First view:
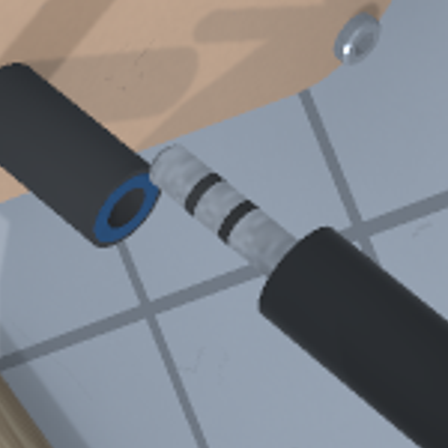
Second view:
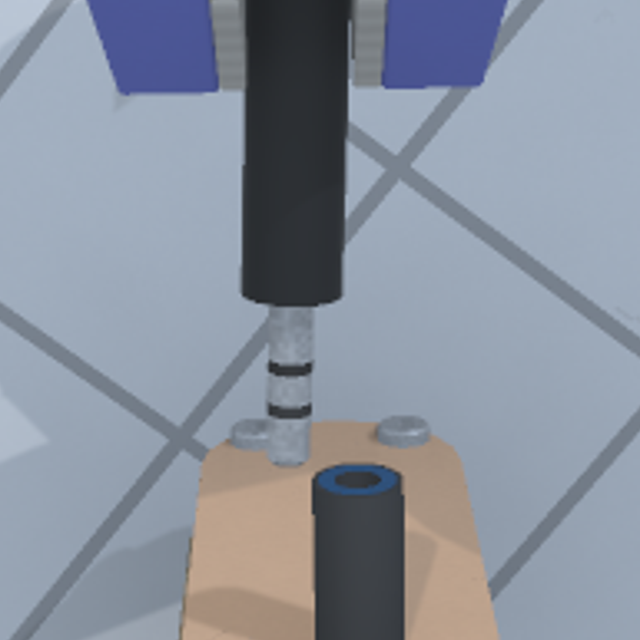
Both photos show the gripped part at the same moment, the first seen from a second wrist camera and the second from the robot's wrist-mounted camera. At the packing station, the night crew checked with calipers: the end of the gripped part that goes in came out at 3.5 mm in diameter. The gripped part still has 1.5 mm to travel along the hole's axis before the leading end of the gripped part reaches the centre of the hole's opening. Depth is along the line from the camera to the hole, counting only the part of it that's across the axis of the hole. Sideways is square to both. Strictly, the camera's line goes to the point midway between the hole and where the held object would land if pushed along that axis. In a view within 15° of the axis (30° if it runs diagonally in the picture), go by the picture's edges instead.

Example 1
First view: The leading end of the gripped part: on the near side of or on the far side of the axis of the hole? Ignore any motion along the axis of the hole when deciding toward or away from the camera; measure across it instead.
Near side
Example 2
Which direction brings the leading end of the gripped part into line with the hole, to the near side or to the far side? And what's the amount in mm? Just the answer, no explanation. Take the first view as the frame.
3.3 mm to the far side
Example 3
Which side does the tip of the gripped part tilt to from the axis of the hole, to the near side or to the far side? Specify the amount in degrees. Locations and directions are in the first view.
3 degrees to the near side
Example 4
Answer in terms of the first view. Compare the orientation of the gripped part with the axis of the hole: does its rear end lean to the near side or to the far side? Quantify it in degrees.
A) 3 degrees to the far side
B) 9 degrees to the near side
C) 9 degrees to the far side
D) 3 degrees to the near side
A
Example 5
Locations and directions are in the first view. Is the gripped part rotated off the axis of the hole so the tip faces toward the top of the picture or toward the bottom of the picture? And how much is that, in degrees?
1 degree up
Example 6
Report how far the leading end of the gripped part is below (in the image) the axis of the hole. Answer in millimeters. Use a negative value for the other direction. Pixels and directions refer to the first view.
-4.4
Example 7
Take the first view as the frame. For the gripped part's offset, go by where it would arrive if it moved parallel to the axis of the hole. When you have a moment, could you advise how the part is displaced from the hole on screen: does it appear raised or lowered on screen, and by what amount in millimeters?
Raised, 4.4 mm
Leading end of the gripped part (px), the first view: x=162, y=159
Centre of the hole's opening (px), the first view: x=126, y=207
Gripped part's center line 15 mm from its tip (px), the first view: x=307, y=279
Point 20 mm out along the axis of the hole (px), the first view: x=314, y=363
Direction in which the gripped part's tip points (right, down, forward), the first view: [-0.77, -0.55, 0.33]
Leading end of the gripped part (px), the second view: x=288, y=462
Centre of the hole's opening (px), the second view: x=357, y=480
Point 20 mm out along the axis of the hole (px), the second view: x=354, y=239
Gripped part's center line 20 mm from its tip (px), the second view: x=293, y=219
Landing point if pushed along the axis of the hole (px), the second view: x=288, y=479
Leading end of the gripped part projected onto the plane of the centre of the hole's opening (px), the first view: x=148, y=148
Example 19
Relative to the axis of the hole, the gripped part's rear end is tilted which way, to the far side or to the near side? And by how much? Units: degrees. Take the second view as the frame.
2 degrees to the far side
